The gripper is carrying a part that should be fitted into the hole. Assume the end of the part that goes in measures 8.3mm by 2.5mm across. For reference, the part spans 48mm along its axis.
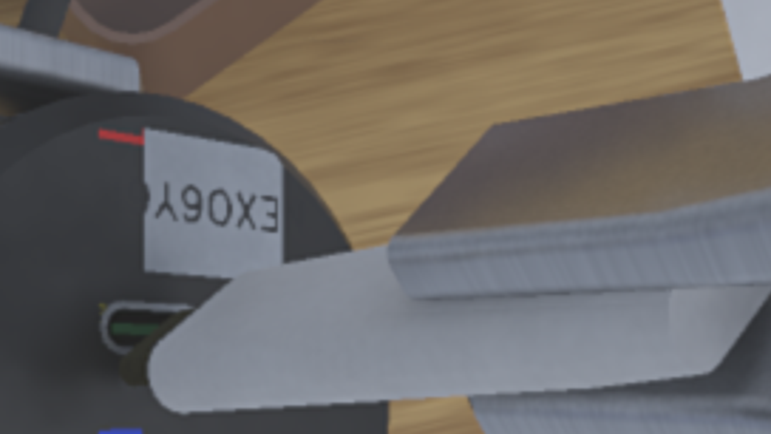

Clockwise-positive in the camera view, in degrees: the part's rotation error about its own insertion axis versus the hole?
-36°

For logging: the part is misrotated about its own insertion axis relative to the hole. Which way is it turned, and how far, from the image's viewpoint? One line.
counterclockwise 36 degrees

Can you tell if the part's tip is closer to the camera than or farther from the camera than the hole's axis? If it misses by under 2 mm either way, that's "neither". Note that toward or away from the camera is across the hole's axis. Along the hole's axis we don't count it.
neither

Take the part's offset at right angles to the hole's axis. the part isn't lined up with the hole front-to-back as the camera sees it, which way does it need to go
back, away from the camera

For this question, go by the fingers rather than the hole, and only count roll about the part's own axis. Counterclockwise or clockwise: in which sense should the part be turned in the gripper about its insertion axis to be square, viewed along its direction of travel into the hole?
Counterclockwise

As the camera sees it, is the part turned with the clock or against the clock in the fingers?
with

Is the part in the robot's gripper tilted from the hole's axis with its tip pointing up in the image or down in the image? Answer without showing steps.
down

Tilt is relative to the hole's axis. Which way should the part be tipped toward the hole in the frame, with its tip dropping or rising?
rising

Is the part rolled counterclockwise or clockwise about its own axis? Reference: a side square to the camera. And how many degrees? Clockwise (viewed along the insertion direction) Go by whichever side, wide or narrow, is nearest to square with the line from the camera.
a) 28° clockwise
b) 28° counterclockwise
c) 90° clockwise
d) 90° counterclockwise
b

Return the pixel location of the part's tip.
(157, 347)

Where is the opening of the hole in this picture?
(155, 329)

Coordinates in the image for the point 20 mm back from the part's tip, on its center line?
(338, 324)

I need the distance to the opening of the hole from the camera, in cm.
9.8 cm

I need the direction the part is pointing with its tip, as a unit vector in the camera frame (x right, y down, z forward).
[-0.67, 0.04, 0.74]

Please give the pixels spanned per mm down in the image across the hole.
13.2

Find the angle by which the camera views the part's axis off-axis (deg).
35

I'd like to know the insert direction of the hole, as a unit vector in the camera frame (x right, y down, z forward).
[-0.67, 0.00, 0.74]

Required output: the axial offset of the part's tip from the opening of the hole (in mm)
1.2

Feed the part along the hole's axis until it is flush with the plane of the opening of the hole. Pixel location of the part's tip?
(148, 348)
